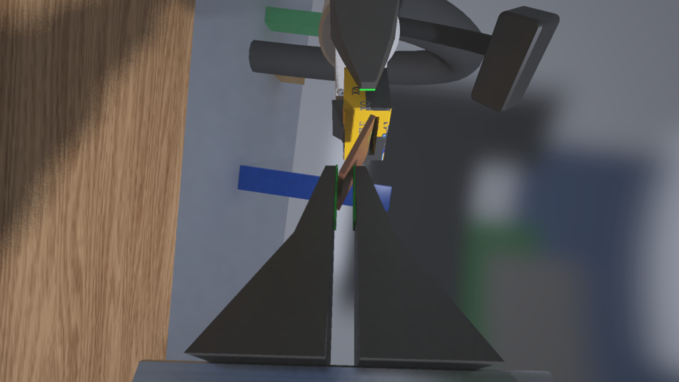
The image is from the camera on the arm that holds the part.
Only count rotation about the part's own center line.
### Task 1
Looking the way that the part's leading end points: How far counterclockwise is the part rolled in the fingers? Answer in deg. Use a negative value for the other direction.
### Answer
-5
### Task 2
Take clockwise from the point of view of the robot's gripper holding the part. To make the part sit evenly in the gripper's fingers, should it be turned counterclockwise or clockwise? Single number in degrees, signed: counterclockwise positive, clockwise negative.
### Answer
+5
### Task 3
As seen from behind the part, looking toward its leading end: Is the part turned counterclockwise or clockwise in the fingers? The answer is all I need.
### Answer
clockwise
